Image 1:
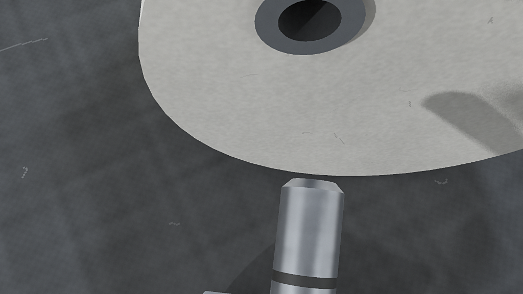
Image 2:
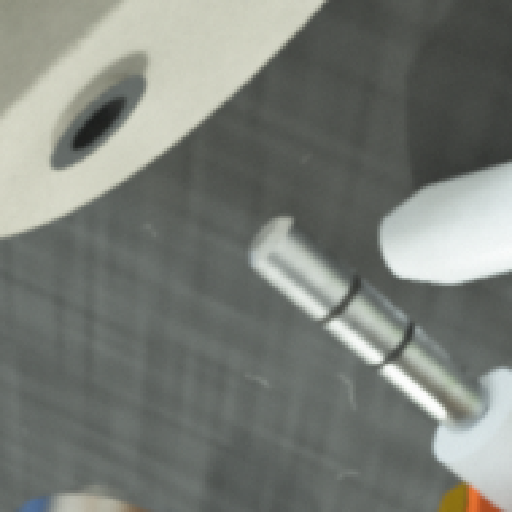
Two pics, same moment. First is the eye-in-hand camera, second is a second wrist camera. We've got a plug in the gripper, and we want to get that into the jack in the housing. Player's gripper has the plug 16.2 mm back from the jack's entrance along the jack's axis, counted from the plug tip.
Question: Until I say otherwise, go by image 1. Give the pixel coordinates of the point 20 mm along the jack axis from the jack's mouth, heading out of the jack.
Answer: (325, 201)

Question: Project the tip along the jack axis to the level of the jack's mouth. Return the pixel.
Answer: (303, 50)

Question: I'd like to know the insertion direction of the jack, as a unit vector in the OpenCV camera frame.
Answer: [-0.03, -0.91, 0.42]

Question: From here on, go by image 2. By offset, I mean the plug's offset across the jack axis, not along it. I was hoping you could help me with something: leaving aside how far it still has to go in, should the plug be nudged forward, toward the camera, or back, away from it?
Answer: forward

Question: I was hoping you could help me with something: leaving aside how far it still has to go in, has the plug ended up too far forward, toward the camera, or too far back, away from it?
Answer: back

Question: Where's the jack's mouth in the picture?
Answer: (98, 123)

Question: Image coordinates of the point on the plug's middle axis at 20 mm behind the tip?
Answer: (411, 360)

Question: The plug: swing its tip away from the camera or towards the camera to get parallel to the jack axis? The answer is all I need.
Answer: Away

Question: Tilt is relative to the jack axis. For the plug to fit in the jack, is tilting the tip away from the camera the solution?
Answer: Yes

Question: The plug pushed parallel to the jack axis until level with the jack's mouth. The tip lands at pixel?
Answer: (132, 107)

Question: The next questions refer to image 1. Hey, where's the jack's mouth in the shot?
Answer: (309, 21)

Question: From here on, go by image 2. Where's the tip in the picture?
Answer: (263, 235)

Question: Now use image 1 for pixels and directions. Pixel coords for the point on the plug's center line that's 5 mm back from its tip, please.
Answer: (308, 231)

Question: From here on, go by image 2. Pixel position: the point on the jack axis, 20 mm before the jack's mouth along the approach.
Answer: (267, 285)

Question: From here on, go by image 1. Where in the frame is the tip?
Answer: (313, 181)

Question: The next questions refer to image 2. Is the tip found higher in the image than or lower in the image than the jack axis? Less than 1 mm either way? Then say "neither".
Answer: Higher

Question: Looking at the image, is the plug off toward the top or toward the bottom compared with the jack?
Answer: It's off toward the top of the image.

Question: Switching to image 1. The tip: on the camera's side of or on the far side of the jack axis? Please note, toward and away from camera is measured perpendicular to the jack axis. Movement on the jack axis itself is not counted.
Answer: Far side

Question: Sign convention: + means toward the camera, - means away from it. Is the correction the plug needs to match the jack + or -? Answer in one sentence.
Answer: The correction is +.
